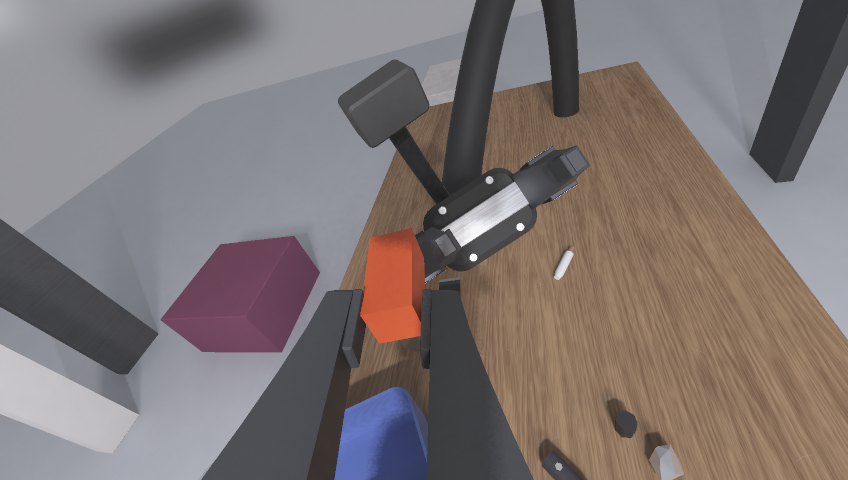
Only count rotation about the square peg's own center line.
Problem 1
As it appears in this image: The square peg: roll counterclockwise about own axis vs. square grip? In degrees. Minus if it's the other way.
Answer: +13.6
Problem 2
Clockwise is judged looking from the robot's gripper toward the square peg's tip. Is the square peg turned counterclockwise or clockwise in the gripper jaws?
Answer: Counterclockwise
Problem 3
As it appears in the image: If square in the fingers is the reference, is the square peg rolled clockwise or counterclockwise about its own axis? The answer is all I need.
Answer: Counterclockwise
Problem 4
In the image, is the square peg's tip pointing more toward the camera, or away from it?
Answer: Away
